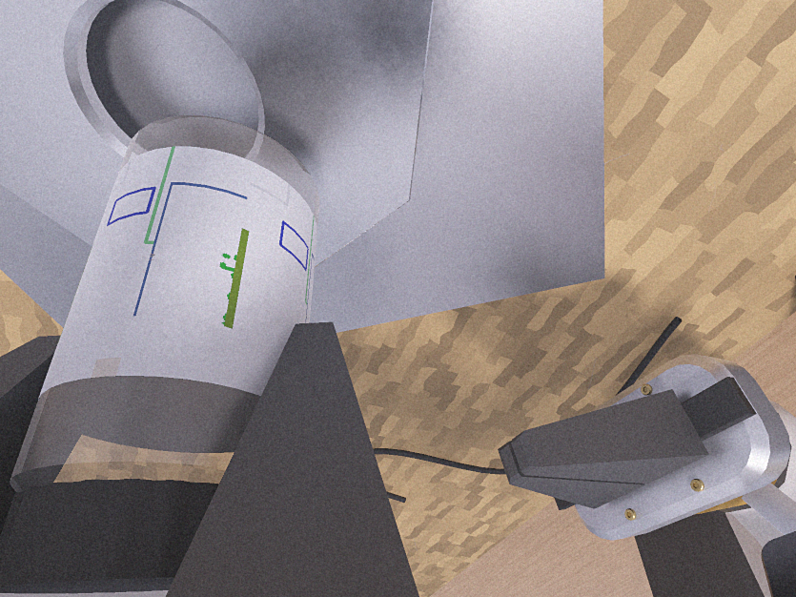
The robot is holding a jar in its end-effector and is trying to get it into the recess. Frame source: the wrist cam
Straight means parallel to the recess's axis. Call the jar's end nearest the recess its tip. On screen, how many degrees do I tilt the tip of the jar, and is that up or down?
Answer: 18°, down
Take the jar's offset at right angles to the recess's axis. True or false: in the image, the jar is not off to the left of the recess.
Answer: True
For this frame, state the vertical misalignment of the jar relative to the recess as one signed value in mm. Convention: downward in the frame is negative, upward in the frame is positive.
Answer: -9.9 mm
